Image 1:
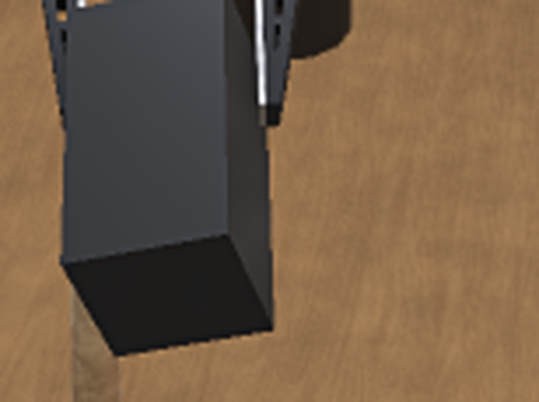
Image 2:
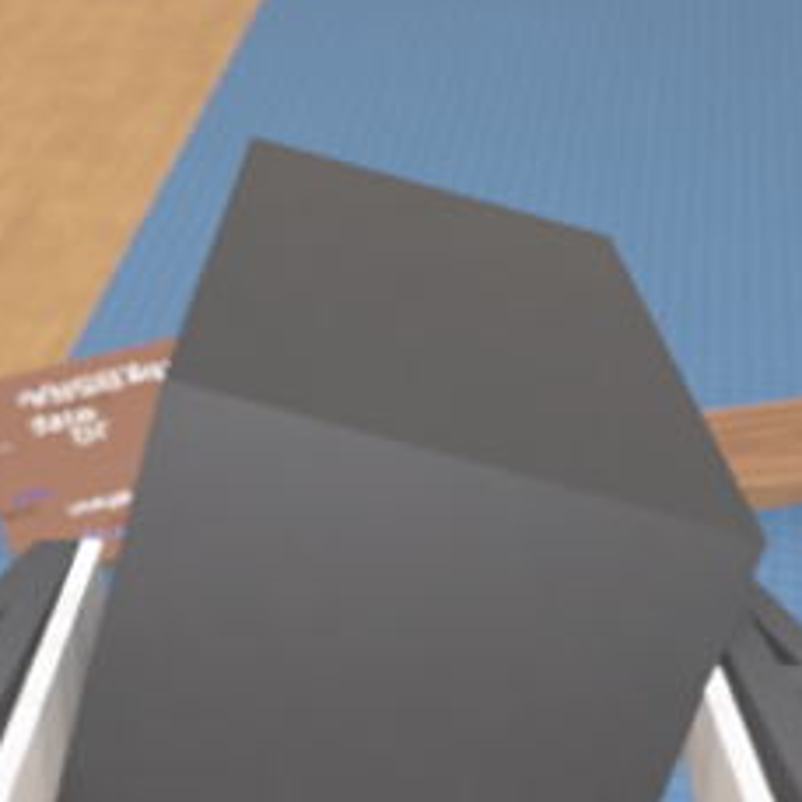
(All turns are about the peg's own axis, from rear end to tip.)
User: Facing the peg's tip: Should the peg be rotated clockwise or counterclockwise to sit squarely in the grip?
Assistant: Clockwise

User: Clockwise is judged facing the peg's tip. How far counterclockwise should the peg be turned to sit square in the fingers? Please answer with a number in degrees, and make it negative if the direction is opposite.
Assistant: -16

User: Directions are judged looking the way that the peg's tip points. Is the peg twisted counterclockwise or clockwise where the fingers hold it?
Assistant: Clockwise
